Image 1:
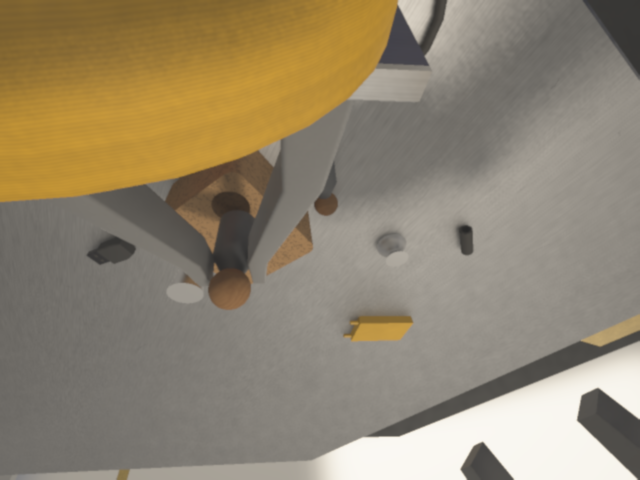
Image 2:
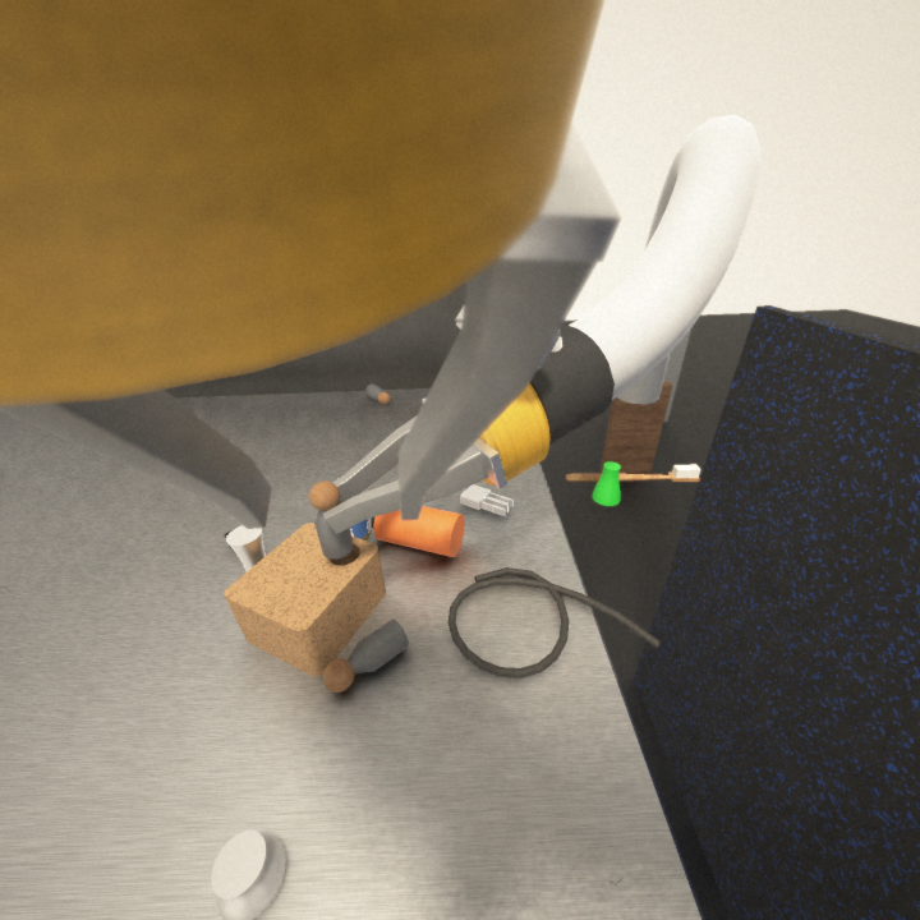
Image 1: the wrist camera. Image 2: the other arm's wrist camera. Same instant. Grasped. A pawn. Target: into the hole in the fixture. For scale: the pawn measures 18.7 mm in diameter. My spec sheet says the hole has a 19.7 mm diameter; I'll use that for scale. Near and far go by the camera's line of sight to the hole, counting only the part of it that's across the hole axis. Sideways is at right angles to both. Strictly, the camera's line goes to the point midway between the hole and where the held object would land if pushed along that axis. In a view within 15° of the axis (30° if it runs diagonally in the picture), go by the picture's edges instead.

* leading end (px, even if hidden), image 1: (238, 224)
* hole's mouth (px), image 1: (231, 206)
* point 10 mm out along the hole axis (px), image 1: (228, 219)
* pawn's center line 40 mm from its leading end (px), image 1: (230, 288)
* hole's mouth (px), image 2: (344, 554)
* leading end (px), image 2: (338, 548)
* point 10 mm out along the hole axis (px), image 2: (342, 542)
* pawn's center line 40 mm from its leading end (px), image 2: (325, 496)
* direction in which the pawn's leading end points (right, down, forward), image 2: [0.03, 0.85, 0.52]
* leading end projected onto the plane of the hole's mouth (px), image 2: (341, 560)
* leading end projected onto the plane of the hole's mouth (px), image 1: (240, 211)

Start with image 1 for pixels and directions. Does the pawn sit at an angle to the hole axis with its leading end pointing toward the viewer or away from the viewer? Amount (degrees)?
0°

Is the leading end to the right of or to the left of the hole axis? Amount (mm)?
right, 5.2 mm

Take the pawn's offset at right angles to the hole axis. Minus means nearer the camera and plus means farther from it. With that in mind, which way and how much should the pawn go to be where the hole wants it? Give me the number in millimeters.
-2.2 mm

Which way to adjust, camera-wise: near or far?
Near.
